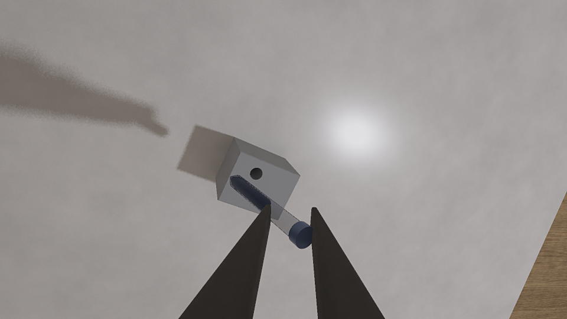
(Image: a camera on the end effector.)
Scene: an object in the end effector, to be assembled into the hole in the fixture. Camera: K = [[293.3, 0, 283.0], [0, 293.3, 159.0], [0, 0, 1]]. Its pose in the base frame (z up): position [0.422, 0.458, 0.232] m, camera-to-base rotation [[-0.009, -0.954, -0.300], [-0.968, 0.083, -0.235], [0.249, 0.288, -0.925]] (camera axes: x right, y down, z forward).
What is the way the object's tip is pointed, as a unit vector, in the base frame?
[0.03, 0.31, -0.95]
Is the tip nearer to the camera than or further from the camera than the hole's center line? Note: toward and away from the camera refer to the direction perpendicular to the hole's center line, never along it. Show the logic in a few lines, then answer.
Tip at x=231, y=177, hole at x=256, y=173
Gap along the axis ≈ 23.6 mm
Pushed straight in, it lands at x=228, y=167
Its miss has a component of 15.6 px nearer to the camera
Scale that way ≈ 1.16 px/mm
Offset = 15.6 / 1.16 = 13.4 mm
So: Nearer
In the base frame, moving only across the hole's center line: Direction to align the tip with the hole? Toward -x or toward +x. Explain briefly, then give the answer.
Move to the right ≈ 18.8 mm, along [0.28, -0.96, 0.00]
Move further from the camera ≈ 13.5 mm, along [-0.96, -0.28, 0.00]
x: 18.8 × 0.28 + 13.5 × -0.96 = -7.7 mm
So: -x
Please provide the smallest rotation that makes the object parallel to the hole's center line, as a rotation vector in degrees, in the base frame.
[-18, 2, 0]
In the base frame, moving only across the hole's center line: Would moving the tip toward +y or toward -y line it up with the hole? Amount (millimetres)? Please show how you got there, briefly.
Move to the right ≈ 18.8 mm, along [0.28, -0.96, 0.00]
Move further from the camera ≈ 13.5 mm, along [-0.96, -0.28, 0.00]
y: 18.8 × -0.96 + 13.5 × -0.28 = -21.8 mm
So: -y, 21.8 mm
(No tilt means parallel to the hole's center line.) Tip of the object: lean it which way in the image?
Right
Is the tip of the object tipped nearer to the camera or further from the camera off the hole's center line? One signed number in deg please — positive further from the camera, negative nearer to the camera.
-7
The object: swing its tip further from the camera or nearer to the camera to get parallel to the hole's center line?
Further
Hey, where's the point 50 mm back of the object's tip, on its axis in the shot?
x=265, y=204
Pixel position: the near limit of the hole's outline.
x=254, y=168
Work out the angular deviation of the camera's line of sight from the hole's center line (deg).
22 deg
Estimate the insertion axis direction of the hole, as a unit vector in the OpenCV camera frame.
[-0.25, -0.29, 0.92]
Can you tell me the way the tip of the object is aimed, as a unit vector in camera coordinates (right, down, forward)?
[-0.54, -0.27, 0.80]
